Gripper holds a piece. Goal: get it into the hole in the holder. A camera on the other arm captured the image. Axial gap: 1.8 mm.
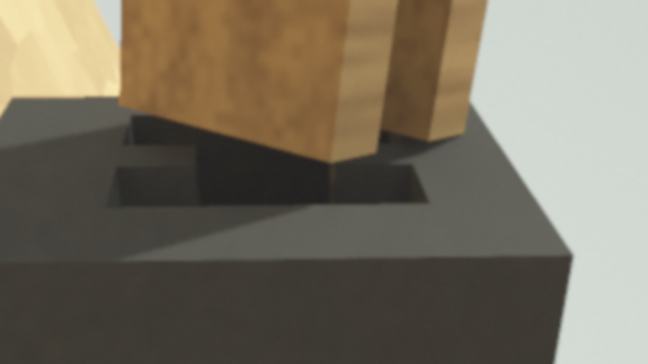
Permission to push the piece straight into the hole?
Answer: No. Swing the piece's back end 6° left and 5° to the near side, pivoting on its tip. Twist it 39° counterclockwise, as seen from its back end. Shift the piece 0.0027 m left and 0.0034 m to the near side. Then push it straight in.

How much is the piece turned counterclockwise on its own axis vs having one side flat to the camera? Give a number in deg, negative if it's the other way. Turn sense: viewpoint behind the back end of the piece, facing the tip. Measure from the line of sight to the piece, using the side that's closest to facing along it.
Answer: -34
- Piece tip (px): (297, 119)
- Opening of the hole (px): (264, 154)
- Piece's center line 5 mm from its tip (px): (303, 54)
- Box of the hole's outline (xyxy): [108, 112, 422, 207]
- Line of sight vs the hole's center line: 73°
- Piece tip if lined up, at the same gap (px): (264, 131)
